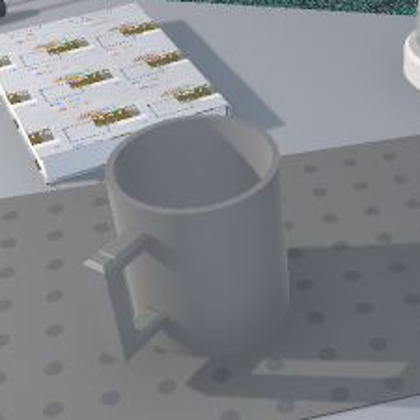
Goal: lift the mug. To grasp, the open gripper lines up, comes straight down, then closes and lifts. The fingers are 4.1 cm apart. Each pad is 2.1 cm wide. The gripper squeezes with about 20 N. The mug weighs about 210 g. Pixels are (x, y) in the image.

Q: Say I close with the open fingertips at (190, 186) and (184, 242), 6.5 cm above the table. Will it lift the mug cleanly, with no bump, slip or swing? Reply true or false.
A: false
